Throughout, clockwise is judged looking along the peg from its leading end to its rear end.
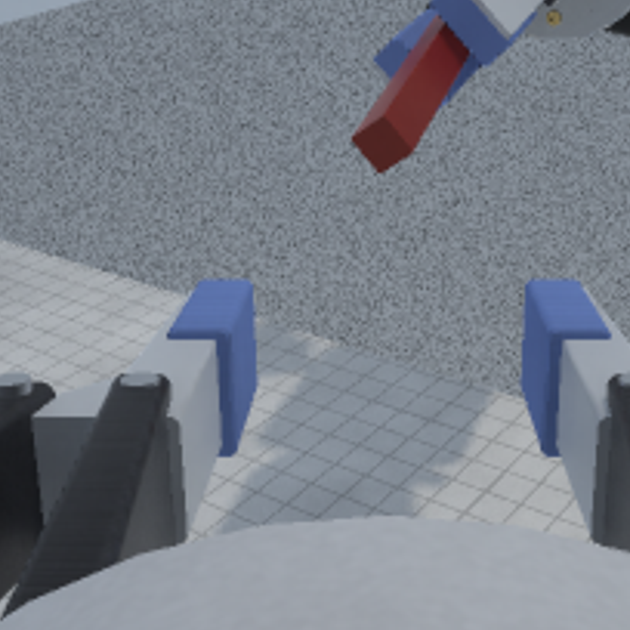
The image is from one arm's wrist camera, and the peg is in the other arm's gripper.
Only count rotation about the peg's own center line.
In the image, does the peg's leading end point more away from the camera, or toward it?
toward
